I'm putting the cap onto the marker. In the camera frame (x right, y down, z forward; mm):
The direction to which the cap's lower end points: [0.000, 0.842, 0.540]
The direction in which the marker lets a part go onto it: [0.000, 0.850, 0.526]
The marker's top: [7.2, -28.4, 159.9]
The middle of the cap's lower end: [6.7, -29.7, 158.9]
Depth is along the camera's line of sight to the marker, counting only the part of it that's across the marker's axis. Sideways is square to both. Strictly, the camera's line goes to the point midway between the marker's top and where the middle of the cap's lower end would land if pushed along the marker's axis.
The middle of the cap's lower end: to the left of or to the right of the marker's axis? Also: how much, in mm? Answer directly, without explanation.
Left, 1 mm
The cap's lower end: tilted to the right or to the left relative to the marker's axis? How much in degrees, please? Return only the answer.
0.0°
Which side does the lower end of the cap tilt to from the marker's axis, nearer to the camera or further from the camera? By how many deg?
Further, 0.9°
